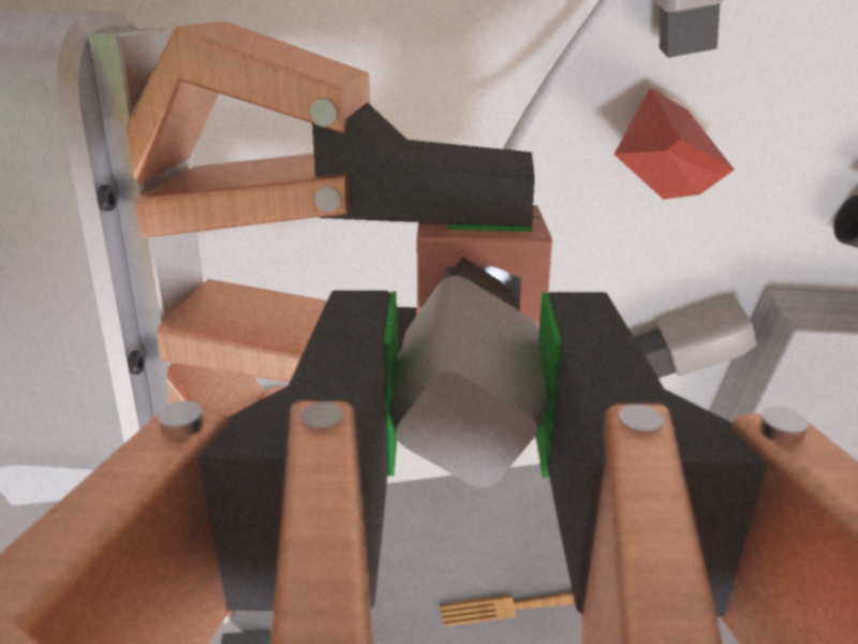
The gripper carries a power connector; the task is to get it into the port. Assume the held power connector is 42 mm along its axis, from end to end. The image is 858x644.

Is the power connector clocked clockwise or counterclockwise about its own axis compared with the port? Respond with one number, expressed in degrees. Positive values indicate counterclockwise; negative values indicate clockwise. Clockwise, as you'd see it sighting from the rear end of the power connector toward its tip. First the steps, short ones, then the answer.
Across its tip, its midline runs from (442, 285) to (503, 322)
Matched to the port, that would run from (436, 302) to (509, 305)
So it's rolled about 32° clockwise
Final answer: -32
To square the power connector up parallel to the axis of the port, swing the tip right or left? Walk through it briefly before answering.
Tip at (473, 303)
30 mm back along its center line: (468, 387)
If it were straight, that would be at (481, 383)
The difference has a component of 13.0 px left
At about 6.91 px/mm, that's 13.0 / 6.91 = 1.9 mm
Its rear end leans asin(1.9 / 30) = 4° that way, so its tip points right
Final answer: left
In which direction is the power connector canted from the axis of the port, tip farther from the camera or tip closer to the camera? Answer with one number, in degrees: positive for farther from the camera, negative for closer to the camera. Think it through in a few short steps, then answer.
If it were straight, the power connector would be seen about 23° from end-on
It's seen about 24° from end-on
Its rear end leans 24 - 23 = 1° farther from the camera, so its tip points closer to the camera
Final answer: -1
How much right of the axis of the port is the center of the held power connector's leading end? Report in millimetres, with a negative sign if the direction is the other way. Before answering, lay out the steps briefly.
Tip at (473, 303), port at (482, 302)
Gap along the axis ≈ 0.7 mm
Pushed straight in, it lands at (472, 302)
Its miss has a component of 9.5 px left
Scale that way ≈ 5.5 px/mm
Offset = 9.5 / 5.5 = 1.7 mm
Final answer: -1.7
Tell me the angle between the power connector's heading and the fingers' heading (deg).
5 degrees
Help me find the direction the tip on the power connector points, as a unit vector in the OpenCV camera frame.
[0.08, -0.43, 0.90]
